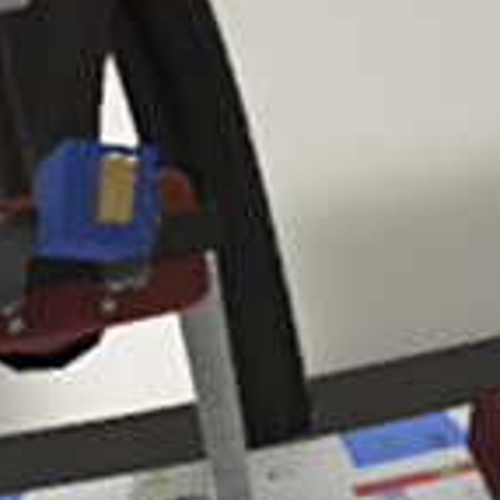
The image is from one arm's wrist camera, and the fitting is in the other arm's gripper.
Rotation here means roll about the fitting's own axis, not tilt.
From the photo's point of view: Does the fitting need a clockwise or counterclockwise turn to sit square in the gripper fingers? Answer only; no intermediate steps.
Counterclockwise
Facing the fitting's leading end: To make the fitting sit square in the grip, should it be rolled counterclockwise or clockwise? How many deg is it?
Counterclockwise, 17°
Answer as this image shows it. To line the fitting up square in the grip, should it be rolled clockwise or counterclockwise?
Counterclockwise
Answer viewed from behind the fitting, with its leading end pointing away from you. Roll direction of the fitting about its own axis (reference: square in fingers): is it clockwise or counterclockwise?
Counterclockwise
